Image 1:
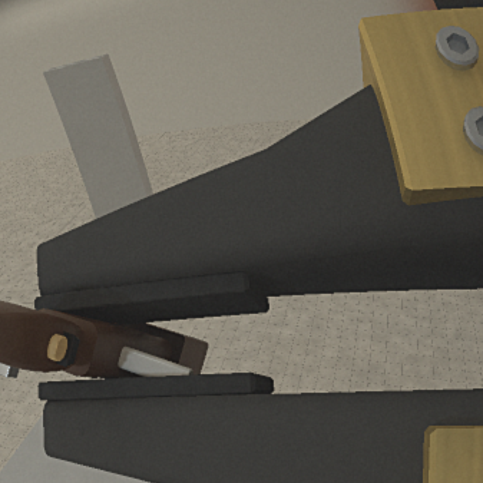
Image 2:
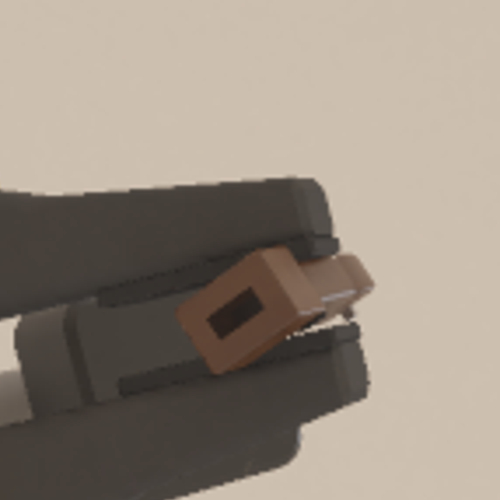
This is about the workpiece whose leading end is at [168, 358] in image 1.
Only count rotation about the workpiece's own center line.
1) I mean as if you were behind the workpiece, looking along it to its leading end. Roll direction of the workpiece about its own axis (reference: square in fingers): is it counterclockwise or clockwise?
clockwise
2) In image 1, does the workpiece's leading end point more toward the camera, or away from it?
away
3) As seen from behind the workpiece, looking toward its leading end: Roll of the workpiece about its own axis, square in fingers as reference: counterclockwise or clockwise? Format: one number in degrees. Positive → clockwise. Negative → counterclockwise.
+21
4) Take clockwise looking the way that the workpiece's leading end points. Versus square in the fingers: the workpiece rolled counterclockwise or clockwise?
clockwise
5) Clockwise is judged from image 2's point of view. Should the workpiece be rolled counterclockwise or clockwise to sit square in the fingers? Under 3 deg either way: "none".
clockwise
